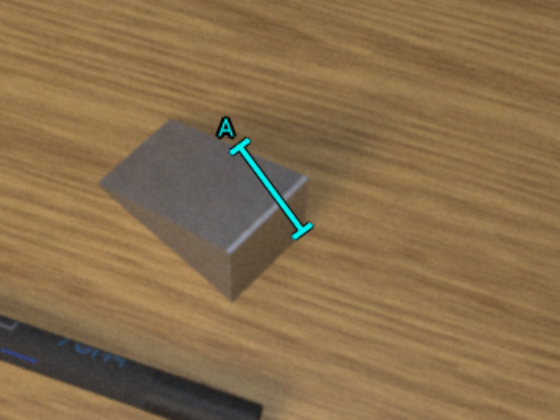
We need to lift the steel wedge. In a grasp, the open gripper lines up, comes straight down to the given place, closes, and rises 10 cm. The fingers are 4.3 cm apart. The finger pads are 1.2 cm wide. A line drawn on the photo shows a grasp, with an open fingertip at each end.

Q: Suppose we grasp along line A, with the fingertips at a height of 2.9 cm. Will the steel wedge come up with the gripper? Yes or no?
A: No
